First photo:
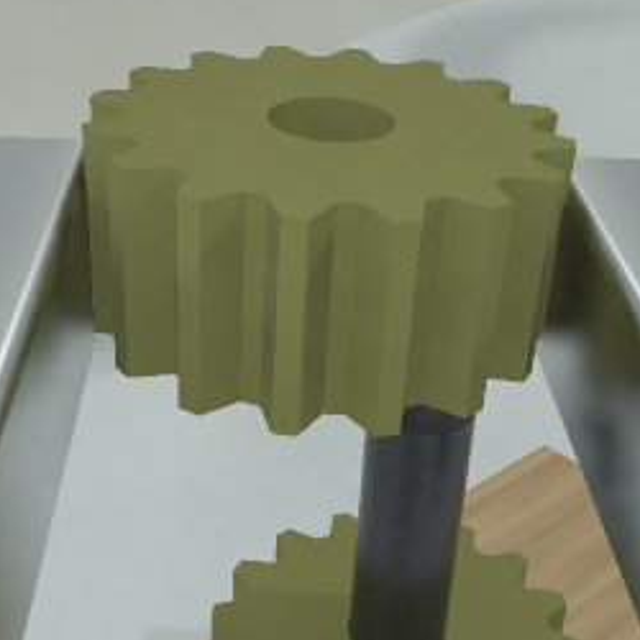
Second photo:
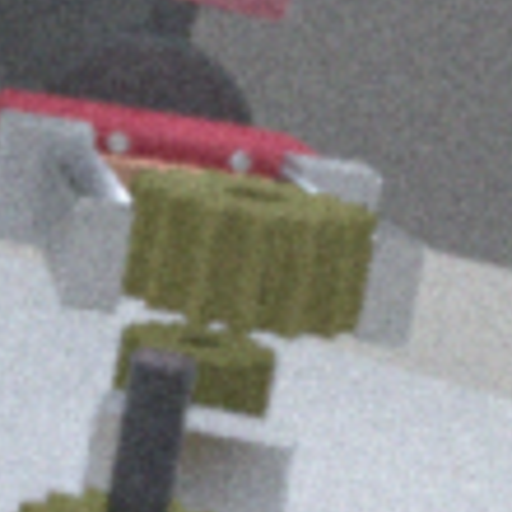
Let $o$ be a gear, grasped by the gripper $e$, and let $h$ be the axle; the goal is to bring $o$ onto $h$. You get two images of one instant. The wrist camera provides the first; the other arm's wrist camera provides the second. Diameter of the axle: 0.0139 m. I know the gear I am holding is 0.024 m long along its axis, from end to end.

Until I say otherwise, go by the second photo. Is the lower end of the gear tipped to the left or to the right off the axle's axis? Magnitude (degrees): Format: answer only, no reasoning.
0 degrees
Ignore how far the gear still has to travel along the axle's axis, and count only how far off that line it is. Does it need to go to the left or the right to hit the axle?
left
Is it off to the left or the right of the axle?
right
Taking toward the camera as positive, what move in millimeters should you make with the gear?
4 mm
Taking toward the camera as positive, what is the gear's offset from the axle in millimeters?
-4 mm
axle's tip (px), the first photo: (422, 402)
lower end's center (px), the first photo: (319, 308)
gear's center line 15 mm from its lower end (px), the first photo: (326, 193)
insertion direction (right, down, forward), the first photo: [-0.06, 0.86, 0.50]
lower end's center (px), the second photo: (237, 303)
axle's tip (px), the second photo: (164, 358)
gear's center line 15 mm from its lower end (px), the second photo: (249, 235)
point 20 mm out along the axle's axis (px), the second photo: (180, 267)
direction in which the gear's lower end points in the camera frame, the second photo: [-0.18, 0.98, 0.12]
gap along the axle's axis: 0.014 m
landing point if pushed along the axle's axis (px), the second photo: (226, 364)
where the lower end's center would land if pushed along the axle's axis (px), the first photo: (314, 402)
